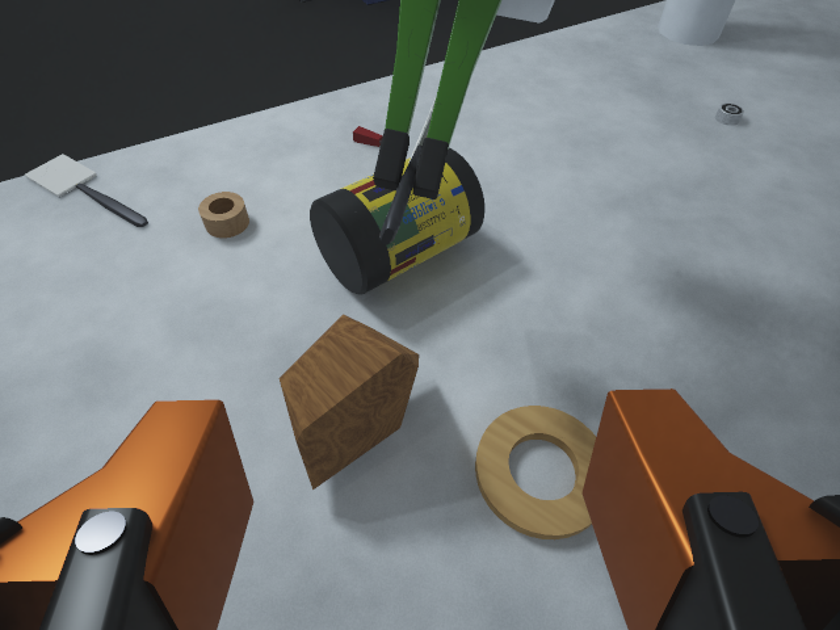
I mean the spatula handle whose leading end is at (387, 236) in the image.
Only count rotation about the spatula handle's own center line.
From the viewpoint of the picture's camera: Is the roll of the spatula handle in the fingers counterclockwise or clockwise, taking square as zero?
Clockwise

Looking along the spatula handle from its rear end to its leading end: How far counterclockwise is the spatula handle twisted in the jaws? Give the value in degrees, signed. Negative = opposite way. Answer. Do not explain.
12.7
